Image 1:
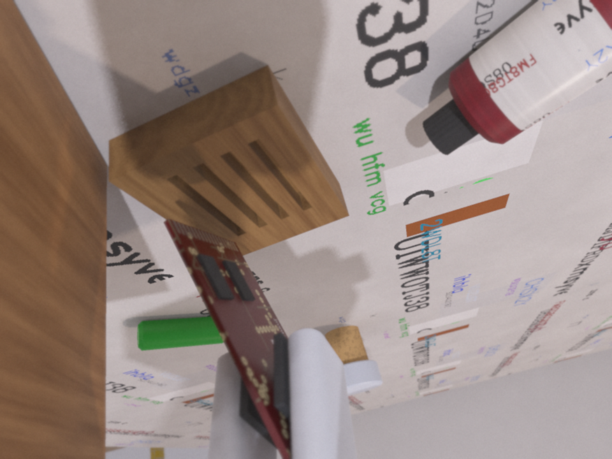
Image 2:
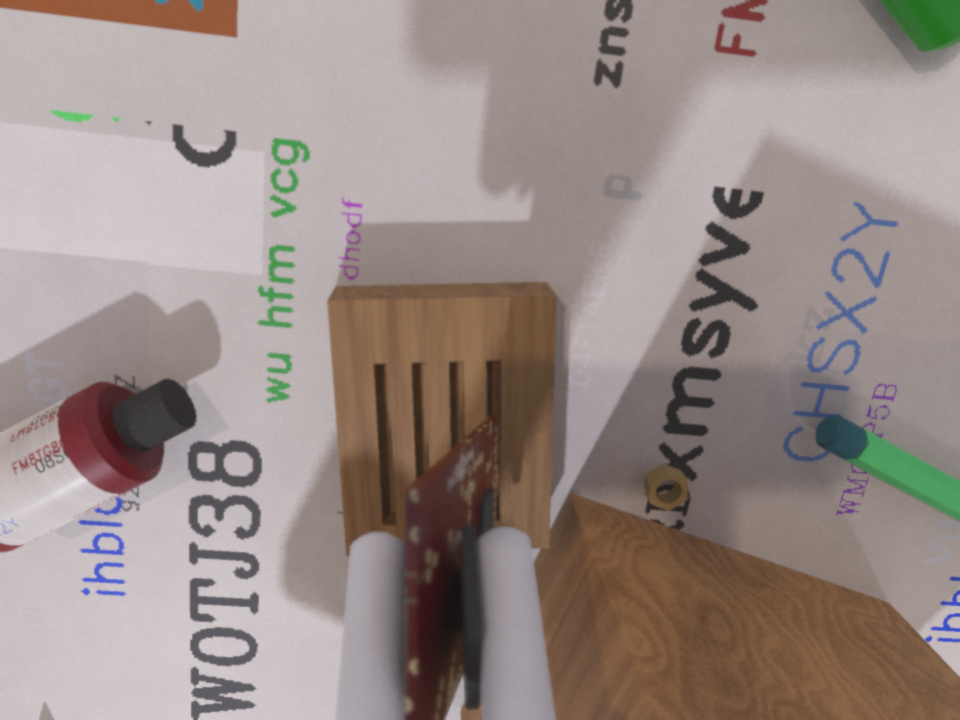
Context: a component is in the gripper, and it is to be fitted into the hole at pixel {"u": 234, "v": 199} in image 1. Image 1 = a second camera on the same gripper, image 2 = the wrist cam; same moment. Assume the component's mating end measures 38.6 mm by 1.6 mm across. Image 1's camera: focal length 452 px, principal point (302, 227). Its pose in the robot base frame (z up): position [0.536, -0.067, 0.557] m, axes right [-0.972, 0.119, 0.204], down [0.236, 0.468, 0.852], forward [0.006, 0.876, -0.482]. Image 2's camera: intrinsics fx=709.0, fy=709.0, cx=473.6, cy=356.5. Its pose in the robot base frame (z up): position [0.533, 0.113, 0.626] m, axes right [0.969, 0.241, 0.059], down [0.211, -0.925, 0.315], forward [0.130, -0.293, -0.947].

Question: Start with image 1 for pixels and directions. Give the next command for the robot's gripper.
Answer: Swing the component's back end 19° left and 8° to the near side, pivoting on its tip. Shift the component 9.9 mm right and 4.4 mm to the far side. Then guide it straight in.
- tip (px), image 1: (204, 233)
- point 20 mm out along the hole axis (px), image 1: (244, 258)
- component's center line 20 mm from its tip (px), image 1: (237, 295)
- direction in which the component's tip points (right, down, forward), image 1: [-0.50, -0.82, 0.29]
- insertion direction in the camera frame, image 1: [-0.20, -0.85, 0.48]
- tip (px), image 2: (492, 505)
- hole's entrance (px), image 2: (457, 445)
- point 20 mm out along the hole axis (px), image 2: (461, 488)
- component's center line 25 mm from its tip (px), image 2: (470, 541)
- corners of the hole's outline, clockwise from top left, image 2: (448, 361), (463, 361), (465, 522), (452, 523)
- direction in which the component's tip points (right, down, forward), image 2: [0.18, -0.06, 0.98]
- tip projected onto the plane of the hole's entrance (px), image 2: (488, 476)
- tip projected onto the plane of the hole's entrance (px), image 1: (200, 195)

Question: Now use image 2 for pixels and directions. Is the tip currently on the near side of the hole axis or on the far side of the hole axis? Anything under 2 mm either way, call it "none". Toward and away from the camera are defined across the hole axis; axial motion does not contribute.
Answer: far side

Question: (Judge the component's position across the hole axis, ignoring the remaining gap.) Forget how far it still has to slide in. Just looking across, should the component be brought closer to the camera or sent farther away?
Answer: closer
